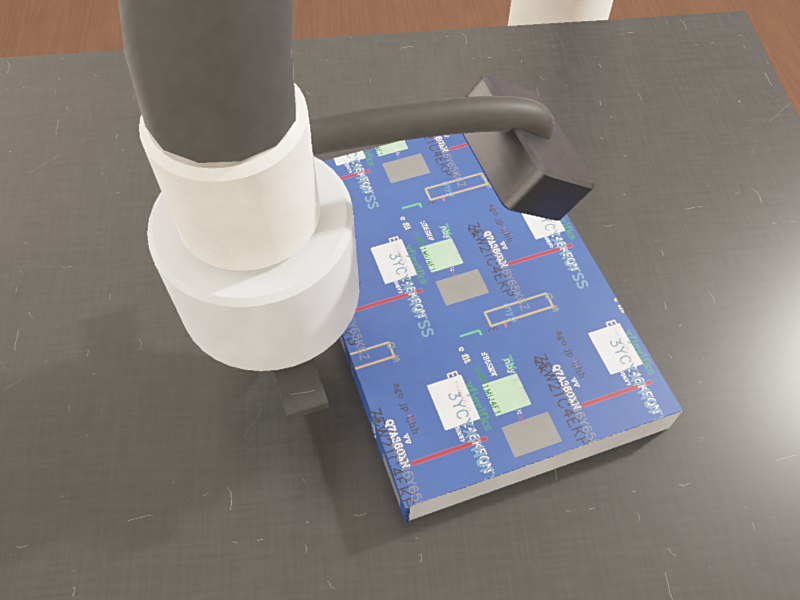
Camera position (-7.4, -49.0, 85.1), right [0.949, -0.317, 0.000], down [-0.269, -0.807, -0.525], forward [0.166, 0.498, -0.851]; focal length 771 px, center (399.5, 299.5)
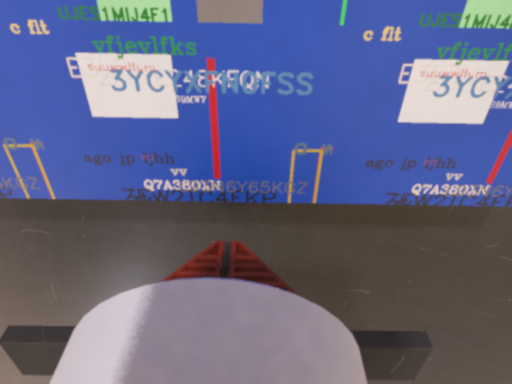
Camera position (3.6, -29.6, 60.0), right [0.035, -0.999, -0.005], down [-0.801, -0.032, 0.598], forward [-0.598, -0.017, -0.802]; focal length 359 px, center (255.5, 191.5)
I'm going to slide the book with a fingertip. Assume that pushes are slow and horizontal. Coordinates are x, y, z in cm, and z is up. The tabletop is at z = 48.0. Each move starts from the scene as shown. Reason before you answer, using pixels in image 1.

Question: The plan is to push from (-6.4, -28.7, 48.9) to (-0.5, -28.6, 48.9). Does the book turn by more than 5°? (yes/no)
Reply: Center of mass: (462, 291)
Path: (296, 343) to (401, 312)
The line of the push goes through the center of mass.
That leaves almost no lever to turn it.
Answer: no

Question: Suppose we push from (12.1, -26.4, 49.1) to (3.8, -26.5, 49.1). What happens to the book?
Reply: Center of mass: (462, 291)
Path: (593, 220) to (460, 260)
Looking along the push, its line passes 2.0 cm right of the center of mass.
Pushing on the right turns it counterclockwise.
Answer: It slides, and turns counterclockwise by about 5° (seen from above).

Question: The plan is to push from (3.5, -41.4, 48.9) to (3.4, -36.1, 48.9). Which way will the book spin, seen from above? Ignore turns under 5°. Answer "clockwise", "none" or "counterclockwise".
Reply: Center of mass: (462, 291)
Path: (567, 510) to (520, 411)
Looking along the push, its line passes 0.1 cm right of the center of mass.
That leaves almost no lever to turn it.
Answer: none

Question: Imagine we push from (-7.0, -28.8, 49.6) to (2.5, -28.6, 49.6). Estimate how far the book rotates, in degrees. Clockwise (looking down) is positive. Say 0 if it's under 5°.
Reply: Center of mass: (462, 291)
Path: (284, 342) to (452, 291)
Looking along the push, its line passes 0.1 cm right of the center of mass.
That leaves almost no lever to turn it.
Answer: 0

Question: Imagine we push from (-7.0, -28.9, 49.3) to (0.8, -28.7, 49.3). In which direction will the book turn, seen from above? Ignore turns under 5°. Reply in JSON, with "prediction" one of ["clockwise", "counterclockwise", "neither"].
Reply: Center of mass: (462, 291)
Path: (285, 345) to (424, 303)
Looking along the push, its line passes 0.1 cm right of the center of mass.
That leaves almost no lever to turn it.
Answer: {"prediction": "neither"}
